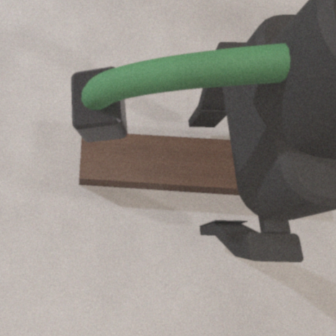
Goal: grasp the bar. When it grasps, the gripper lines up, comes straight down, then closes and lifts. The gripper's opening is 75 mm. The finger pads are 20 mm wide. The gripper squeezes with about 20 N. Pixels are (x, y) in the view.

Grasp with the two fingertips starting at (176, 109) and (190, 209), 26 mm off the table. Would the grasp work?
No.
